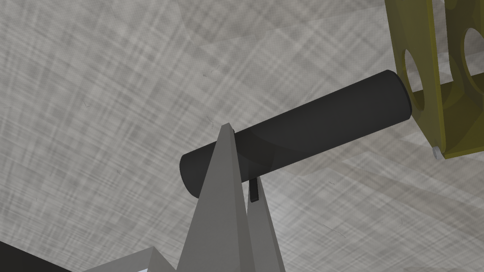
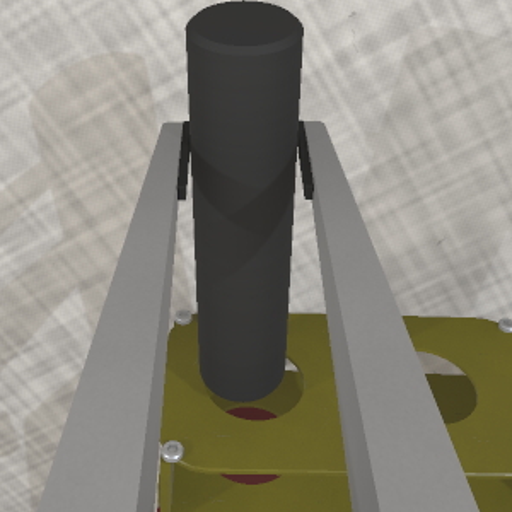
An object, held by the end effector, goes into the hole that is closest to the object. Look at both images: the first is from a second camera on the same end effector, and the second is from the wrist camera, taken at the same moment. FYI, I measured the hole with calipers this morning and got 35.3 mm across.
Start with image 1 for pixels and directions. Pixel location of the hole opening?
(412, 80)
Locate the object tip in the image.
(400, 93)
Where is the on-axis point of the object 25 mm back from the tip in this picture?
(355, 111)
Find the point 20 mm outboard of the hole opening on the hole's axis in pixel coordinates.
(373, 91)
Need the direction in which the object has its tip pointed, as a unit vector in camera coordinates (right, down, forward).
[0.90, -0.37, -0.21]
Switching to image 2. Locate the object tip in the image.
(242, 367)
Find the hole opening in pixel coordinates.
(254, 379)
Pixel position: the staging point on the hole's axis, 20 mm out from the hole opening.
(257, 335)
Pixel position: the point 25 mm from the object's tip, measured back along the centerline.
(242, 317)
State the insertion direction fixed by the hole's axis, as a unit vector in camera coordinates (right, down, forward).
[-0.05, 0.92, 0.40]
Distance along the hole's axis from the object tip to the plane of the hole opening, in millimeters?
7.3 mm
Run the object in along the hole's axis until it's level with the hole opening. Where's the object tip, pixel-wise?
(241, 383)
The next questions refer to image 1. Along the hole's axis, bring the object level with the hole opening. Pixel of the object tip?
(414, 89)
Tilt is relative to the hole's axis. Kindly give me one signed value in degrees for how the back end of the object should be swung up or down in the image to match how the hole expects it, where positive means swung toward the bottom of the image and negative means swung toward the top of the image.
-6°
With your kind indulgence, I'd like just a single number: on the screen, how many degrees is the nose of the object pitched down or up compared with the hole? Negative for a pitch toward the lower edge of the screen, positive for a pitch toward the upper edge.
+6°
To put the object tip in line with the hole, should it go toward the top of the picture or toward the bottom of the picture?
up
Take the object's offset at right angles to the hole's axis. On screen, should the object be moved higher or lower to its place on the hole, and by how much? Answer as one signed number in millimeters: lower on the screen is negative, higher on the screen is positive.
+4.9 mm
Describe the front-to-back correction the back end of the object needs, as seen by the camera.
Leaning away from the camera
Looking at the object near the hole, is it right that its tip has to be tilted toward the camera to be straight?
Yes
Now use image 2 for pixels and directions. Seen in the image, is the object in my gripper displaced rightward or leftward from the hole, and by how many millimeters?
Leftward, 4.5 mm
